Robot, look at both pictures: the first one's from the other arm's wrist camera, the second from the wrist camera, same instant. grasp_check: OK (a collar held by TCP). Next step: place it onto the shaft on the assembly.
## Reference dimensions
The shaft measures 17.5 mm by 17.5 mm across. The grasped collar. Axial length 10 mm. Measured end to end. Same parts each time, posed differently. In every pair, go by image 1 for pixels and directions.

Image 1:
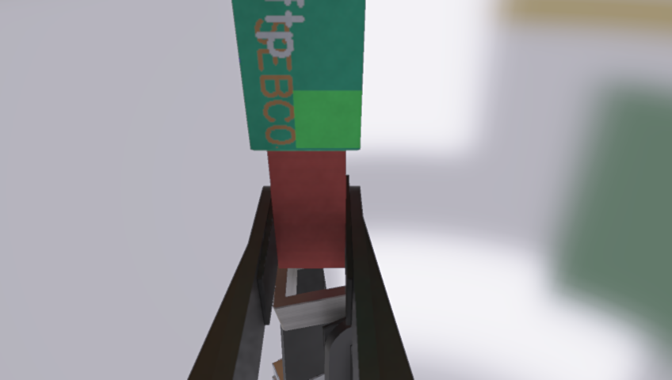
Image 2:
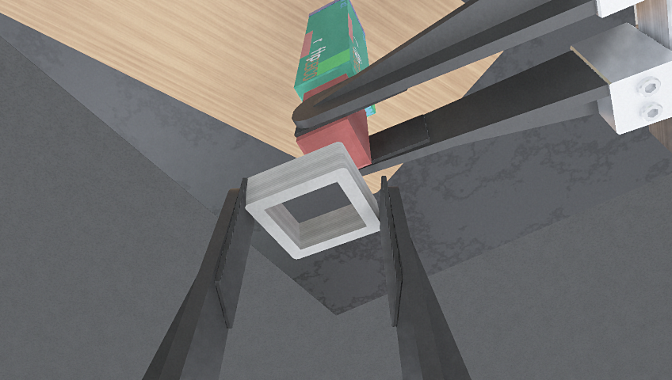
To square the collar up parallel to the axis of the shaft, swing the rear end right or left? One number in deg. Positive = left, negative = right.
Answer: 13

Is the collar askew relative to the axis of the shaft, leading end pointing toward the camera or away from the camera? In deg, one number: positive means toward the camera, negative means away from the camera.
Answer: -2

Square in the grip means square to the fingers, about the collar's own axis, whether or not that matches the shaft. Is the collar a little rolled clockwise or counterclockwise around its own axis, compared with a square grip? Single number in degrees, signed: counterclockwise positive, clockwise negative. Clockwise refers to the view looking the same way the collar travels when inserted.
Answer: 23
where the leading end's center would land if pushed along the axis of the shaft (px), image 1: x=319, y=233

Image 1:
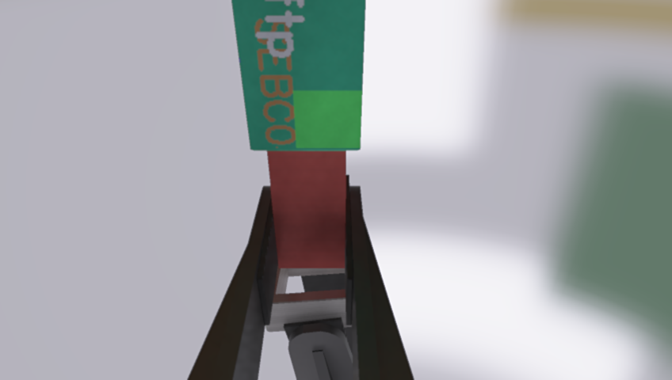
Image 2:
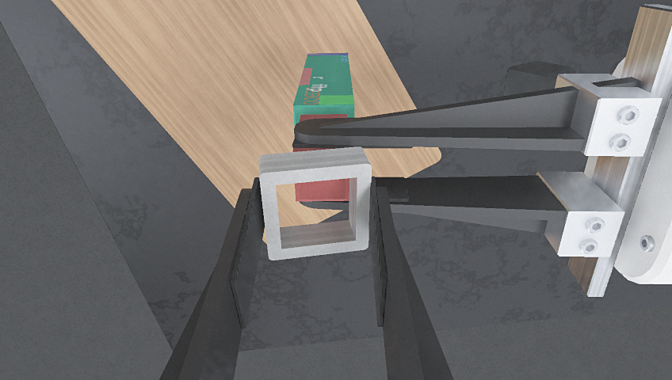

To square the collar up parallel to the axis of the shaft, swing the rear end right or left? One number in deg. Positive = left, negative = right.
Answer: 5

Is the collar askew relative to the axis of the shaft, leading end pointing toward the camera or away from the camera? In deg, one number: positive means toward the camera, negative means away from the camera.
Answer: -10

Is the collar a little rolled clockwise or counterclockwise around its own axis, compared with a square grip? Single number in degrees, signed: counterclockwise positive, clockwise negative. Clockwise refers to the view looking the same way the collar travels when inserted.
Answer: 0
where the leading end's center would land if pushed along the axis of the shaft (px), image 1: x=314, y=244
